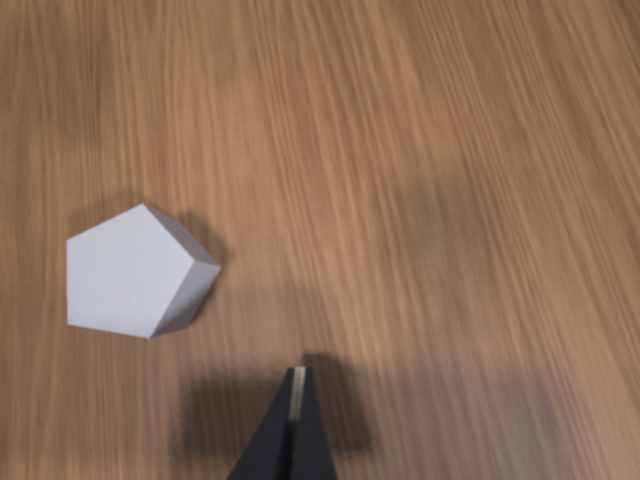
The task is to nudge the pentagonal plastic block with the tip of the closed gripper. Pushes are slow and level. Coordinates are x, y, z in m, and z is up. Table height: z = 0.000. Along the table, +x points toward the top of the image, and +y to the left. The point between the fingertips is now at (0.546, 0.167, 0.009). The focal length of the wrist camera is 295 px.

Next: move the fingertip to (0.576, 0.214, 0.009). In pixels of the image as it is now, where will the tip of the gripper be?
(175, 293)

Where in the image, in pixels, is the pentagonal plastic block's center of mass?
(146, 274)

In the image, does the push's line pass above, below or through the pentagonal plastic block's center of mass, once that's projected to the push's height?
Through it

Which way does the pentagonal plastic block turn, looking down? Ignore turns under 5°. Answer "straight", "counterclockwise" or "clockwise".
straight
